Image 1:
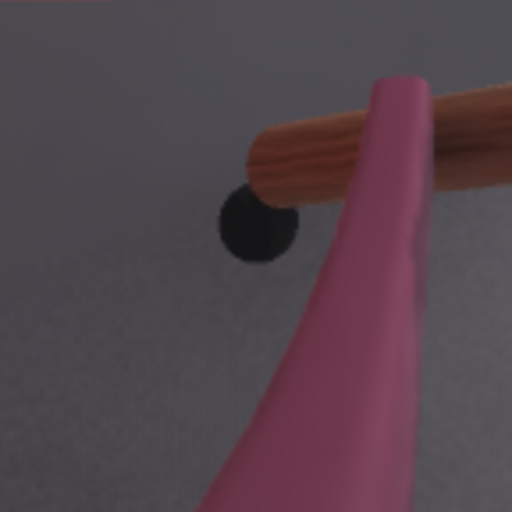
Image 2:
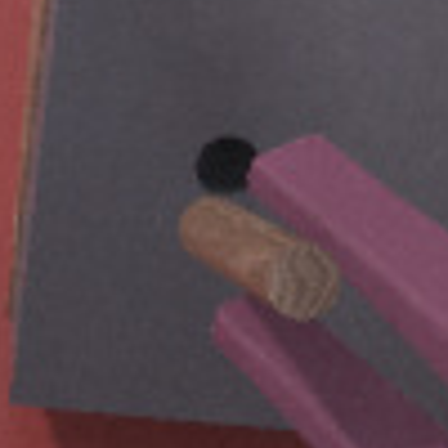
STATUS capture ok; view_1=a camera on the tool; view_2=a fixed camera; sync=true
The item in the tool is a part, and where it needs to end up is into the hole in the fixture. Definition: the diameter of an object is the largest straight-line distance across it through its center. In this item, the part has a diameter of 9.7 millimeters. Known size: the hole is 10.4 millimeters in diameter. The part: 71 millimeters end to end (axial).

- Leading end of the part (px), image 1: [283, 165]
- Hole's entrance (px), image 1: [258, 222]
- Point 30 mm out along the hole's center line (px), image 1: [291, 195]
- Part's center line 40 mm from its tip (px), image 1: [470, 139]
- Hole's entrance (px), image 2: [228, 166]
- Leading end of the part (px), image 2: [210, 229]
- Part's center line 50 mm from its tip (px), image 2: [271, 263]
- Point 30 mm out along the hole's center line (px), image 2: [240, 247]
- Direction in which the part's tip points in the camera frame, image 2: [-0.16, 0.03, 0.99]
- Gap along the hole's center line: 24.2 mm
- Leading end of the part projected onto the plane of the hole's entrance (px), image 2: [202, 164]
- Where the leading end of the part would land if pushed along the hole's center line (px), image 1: [257, 189]
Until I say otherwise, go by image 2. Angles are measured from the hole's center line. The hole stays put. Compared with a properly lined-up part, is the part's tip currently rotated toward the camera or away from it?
The tip is rotated 18.5° away from the camera.
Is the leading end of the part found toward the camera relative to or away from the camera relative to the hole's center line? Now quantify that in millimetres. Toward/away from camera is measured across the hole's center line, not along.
Toward, 0.9 mm
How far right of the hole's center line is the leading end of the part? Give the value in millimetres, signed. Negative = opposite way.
-4.0
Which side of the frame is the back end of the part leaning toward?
Right
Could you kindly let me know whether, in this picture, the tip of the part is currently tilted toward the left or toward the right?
The tip is tilted toward the left.
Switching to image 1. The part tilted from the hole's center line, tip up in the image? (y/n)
Yes
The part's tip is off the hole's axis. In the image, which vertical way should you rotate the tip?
Down
